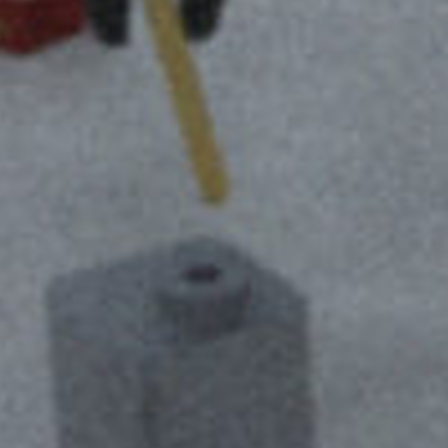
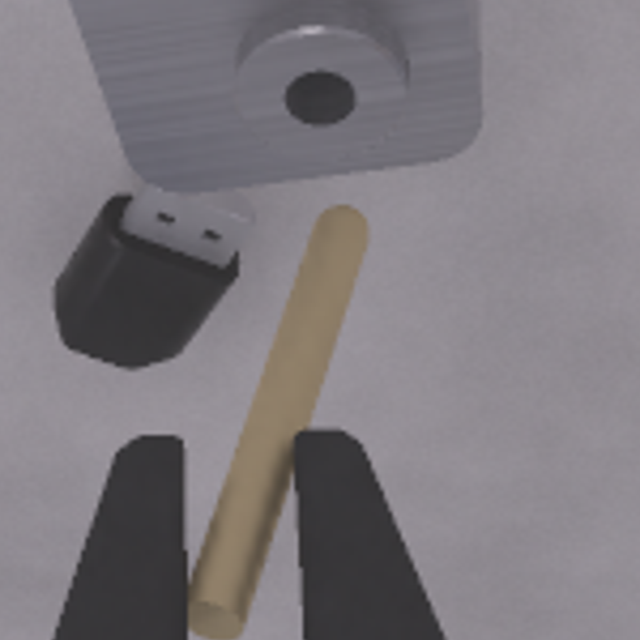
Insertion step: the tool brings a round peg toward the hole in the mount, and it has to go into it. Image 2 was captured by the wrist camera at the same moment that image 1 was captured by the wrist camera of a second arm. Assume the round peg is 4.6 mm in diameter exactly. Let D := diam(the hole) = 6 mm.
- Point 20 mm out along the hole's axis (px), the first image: (196, 146)
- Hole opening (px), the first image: (203, 274)
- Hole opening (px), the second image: (320, 98)
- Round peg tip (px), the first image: (218, 203)
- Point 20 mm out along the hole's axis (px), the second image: (315, 278)
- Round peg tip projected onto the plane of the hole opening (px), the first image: (222, 276)
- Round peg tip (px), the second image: (347, 214)
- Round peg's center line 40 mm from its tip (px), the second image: (212, 616)

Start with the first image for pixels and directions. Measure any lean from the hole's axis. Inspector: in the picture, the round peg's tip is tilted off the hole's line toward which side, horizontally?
Right

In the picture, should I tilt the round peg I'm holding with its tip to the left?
Yes
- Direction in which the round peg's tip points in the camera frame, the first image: [0.26, 0.93, 0.27]

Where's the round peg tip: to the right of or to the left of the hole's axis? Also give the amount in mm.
Right, 2.9 mm

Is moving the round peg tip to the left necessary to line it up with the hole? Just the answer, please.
Yes
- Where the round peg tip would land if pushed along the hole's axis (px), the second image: (349, 116)

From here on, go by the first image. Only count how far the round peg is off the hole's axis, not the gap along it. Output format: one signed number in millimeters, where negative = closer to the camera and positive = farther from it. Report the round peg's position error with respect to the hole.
-1.0

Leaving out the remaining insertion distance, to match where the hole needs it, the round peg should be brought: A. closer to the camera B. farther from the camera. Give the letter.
B
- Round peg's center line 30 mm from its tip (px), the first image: (162, 15)
